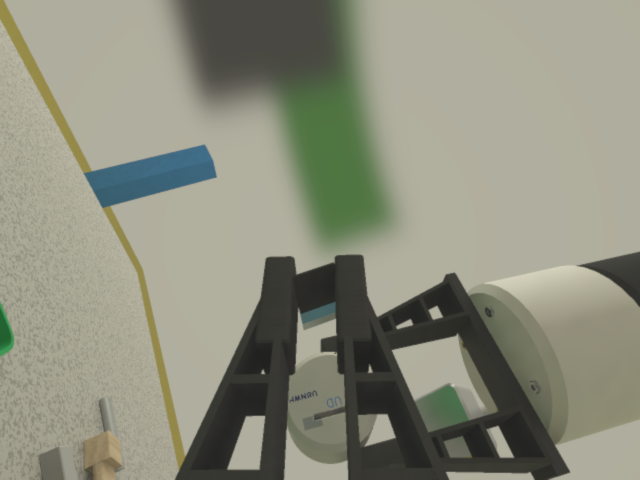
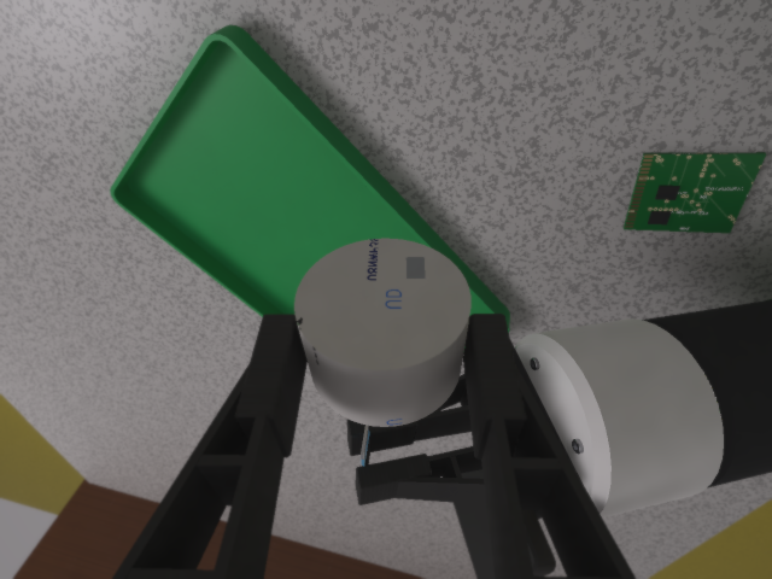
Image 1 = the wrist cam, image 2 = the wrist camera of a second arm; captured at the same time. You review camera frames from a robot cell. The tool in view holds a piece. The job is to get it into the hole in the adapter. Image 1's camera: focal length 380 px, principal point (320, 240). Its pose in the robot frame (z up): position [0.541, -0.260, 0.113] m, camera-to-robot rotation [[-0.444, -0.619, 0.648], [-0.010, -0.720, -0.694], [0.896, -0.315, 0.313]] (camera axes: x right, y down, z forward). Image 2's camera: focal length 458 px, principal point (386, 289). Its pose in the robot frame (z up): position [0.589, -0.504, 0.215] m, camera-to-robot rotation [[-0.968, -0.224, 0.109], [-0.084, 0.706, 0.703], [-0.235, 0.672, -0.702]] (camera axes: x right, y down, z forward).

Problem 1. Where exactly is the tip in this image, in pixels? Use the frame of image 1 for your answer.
(320, 322)
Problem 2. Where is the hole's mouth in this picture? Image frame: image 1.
(329, 413)
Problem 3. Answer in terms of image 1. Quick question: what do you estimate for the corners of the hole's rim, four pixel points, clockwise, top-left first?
(313, 414), (344, 406), (345, 411), (314, 420)
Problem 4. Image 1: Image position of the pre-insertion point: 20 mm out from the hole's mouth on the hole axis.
(329, 397)
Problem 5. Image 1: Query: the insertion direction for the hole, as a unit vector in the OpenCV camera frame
[0.02, 0.63, 0.77]
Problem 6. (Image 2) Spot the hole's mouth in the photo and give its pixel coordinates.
(408, 356)
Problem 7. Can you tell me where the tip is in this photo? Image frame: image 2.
(364, 438)
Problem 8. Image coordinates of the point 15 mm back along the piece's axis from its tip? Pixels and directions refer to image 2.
(366, 455)
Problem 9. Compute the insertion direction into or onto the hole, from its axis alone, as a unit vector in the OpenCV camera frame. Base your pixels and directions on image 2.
[-0.03, -0.68, -0.73]
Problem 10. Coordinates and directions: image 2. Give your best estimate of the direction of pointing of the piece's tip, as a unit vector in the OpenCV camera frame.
[0.00, -0.65, -0.76]
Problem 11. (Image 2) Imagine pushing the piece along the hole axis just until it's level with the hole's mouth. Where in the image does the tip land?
(353, 359)
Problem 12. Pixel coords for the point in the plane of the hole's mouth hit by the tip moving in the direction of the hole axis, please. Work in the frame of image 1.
(322, 375)
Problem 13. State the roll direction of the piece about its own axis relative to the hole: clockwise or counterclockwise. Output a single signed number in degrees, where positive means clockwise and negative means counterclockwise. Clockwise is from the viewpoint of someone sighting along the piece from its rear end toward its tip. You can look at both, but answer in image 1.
-6
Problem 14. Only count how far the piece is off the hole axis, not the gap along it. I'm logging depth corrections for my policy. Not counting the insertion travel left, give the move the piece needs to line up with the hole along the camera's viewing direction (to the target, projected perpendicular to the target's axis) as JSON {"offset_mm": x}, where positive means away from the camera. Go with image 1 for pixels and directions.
{"offset_mm": -14.3}
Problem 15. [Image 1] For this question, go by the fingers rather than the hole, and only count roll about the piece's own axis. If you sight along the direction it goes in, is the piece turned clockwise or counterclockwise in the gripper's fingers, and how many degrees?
Counterclockwise, 20 degrees
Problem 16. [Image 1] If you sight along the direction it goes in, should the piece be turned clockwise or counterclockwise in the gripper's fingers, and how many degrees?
Clockwise, 20 degrees
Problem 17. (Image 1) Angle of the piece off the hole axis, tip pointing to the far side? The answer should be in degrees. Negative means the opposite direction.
-1
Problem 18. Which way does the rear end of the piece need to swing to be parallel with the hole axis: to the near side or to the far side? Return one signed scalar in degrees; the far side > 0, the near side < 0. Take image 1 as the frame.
-1
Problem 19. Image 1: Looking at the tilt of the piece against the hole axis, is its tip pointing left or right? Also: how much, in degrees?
3 deg right
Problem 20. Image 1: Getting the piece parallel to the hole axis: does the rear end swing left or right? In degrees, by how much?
3 deg right
